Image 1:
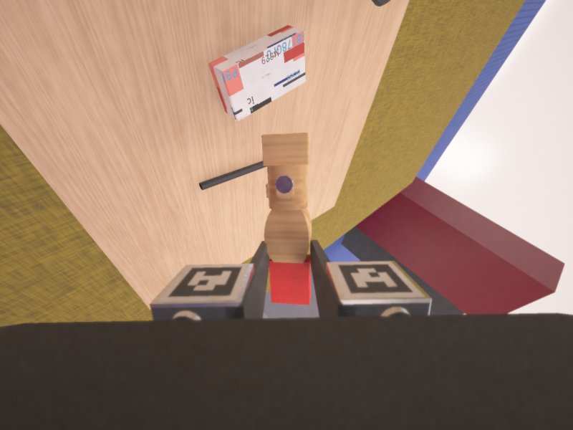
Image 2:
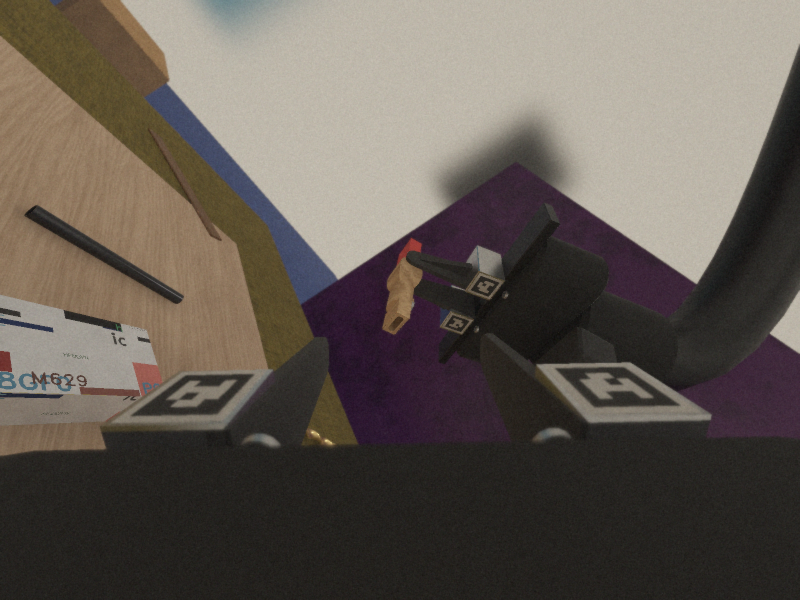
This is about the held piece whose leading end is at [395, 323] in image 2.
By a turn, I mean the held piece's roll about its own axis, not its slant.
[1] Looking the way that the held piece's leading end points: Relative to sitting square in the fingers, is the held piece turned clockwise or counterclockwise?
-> Counterclockwise
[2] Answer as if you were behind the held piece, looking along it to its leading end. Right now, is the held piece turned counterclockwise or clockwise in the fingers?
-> Counterclockwise
